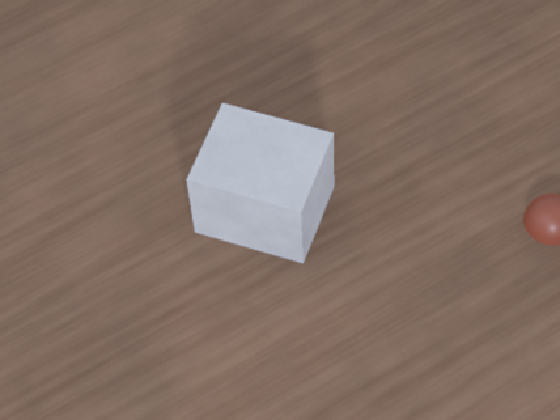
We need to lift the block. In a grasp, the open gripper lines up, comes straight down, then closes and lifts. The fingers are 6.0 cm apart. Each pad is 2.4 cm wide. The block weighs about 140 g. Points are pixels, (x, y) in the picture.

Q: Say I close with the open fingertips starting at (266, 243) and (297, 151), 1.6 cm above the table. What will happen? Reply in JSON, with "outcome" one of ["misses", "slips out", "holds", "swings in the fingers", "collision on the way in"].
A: {"outcome": "holds"}
